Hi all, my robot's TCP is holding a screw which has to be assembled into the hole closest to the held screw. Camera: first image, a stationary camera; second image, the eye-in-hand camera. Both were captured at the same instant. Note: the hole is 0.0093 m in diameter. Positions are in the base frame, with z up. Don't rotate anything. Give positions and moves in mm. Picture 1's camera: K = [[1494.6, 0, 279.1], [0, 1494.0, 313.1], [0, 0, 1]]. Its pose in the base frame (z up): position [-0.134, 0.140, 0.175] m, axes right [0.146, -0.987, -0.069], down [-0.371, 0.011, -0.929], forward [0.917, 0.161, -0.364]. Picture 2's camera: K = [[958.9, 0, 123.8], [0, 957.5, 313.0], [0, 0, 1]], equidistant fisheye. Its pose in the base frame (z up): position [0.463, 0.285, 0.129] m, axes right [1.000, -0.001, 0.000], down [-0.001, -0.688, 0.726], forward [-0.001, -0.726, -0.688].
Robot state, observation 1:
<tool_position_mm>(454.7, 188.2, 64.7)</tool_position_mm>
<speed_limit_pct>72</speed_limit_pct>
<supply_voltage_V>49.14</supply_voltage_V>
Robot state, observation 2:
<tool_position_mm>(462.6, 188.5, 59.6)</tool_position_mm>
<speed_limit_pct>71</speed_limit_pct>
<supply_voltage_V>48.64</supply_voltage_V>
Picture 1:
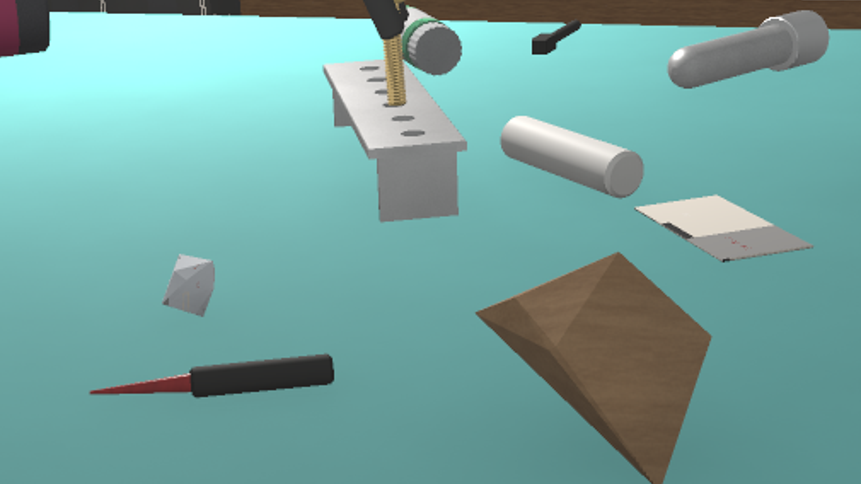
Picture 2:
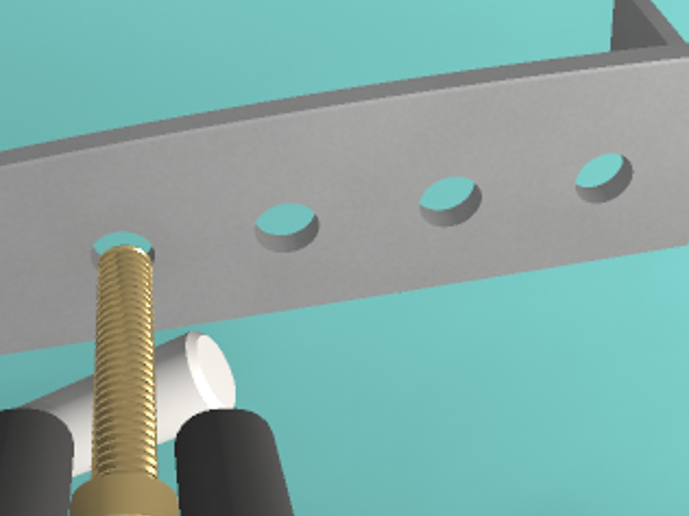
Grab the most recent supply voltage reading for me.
48.64 V

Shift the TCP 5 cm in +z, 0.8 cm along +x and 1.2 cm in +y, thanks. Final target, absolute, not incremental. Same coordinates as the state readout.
(470.6, 200.5, 109.6)
